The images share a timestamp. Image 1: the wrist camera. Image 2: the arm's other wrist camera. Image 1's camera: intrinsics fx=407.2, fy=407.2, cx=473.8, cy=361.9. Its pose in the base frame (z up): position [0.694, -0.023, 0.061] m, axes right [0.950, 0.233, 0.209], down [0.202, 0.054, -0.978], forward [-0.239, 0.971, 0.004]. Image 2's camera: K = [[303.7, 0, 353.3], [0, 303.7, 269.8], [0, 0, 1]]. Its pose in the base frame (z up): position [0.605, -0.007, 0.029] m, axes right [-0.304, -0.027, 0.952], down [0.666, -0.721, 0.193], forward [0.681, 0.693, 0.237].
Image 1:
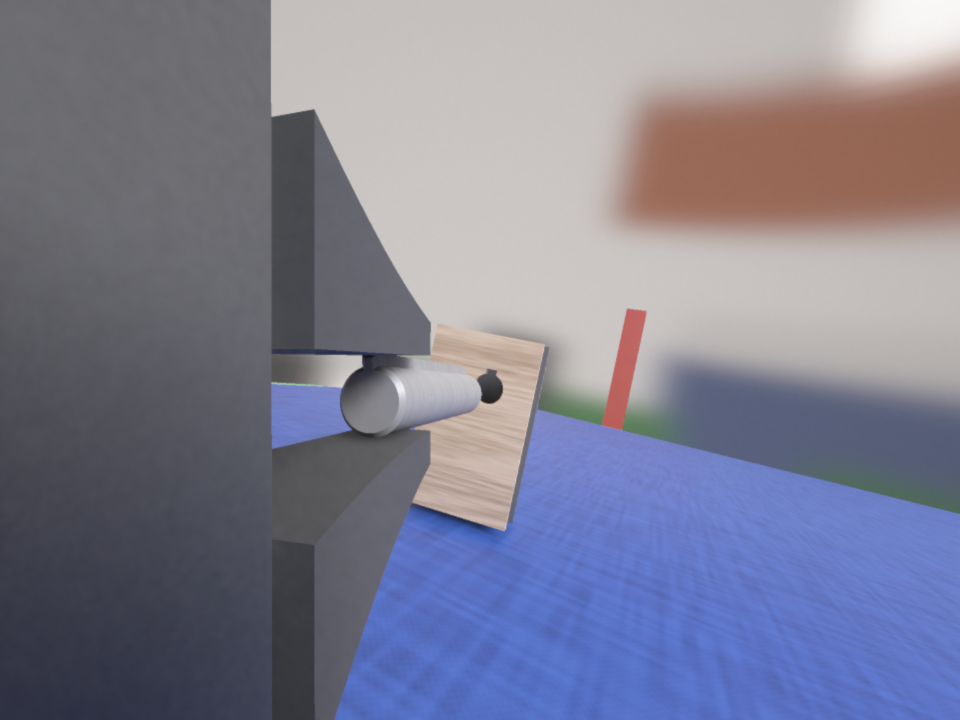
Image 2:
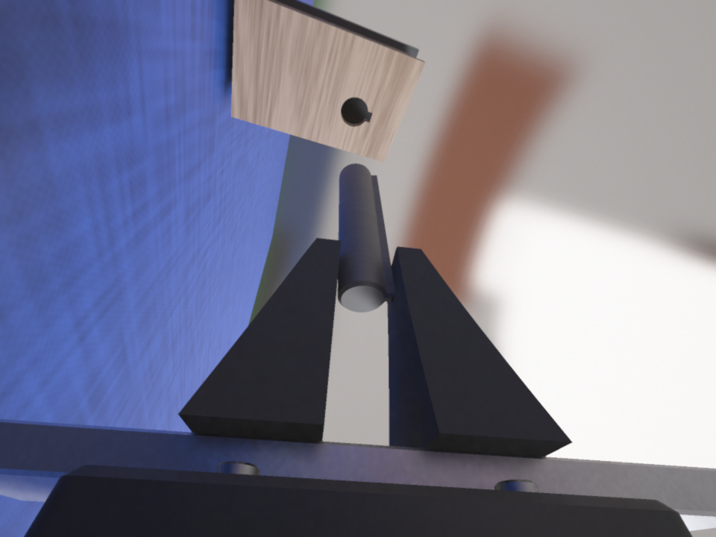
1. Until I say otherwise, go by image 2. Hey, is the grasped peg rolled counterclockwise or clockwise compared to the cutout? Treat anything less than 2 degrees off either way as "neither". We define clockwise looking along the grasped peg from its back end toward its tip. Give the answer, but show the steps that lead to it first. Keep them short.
Across its tip, its midline runs from (338, 177) to (371, 177)
Matched to the cutout, that would run from (339, 173) to (370, 181)
So it's rolled about 16° counterclockwise
So: Counterclockwise
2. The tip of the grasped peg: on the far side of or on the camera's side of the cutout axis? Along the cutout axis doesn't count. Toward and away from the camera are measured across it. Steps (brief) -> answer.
Tip at (355, 177), cutout at (354, 112)
Gap along the axis ≈ 59.8 mm
Pushed straight in, it lands at (351, 120)
Its miss has a component of 7.6 px away from the camera
Scale that way ≈ 2.01 px/mm
Offset = 7.6 / 2.01 = 3.8 mm
So: Far side
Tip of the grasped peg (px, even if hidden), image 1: (462, 393)
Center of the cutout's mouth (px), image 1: (487, 388)
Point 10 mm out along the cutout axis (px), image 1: (483, 389)
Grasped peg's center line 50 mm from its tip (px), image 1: (396, 399)
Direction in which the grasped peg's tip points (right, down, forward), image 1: [0.23, 0.05, 0.97]
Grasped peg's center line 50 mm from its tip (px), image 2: (360, 268)
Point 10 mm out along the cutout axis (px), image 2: (355, 119)
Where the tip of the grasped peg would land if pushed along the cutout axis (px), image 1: (496, 391)
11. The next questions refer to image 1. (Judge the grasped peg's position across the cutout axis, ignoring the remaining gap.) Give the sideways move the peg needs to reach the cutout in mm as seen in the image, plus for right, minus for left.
-4.0 mm
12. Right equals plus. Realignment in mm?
-4.0 mm
